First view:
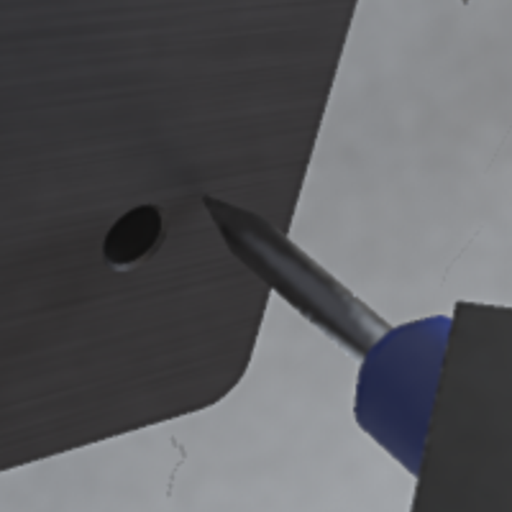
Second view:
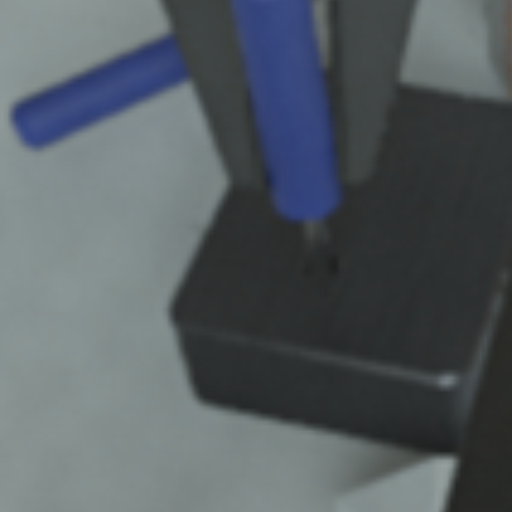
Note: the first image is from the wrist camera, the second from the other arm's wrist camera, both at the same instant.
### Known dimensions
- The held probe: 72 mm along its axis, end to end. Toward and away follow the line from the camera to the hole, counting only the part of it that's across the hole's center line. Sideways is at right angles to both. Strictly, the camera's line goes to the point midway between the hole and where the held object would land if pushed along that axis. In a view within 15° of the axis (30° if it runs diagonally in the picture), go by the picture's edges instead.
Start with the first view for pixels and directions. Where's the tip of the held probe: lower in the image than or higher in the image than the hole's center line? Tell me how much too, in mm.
higher, 6.2 mm

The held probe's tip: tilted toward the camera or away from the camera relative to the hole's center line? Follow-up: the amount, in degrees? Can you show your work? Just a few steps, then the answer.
Tip at (205, 197)
20 mm back along its center line: (361, 333)
If it were straight, that would be at (361, 333)
The difference has a component of 0.0 px toward the camera
At about 6.73 px/mm, that's 0.0 / 6.73 = 0.0 mm
Its tail end leans asin(0.0 / 20) = 0° that way
=> 0 degrees

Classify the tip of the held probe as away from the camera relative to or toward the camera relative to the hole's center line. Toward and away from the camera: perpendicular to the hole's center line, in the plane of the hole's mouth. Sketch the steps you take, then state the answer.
The first view: tip at (205, 197), hole at (135, 238)
The second view: tip at (325, 295), hole at (321, 264)
Let g be the gap along the axis, d the offset away from the first view's camera, and s the offset downward in the first view
s ≈ -6.2 mm
In the first view it looks 1.8 mm out along the axis: 0.78 g + 0.63 d + 0.02 s = 1.8
In the second view it looks -0.3 mm across the axis (right is positive): -0.92 d - 0.39 s = -0.3
Solving: g = 0.1 mm, d = 3.0 mm
=> away

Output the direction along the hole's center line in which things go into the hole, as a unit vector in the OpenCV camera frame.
[-0.68, -0.54, 0.50]

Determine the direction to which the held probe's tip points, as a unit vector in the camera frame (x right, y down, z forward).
[-0.68, -0.54, 0.50]

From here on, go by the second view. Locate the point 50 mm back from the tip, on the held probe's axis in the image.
(286, 79)

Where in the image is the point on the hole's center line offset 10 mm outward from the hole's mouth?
(314, 226)

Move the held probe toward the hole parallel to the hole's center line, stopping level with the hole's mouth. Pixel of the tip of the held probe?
(325, 295)

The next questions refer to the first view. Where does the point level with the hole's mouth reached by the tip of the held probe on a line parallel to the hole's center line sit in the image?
(203, 197)
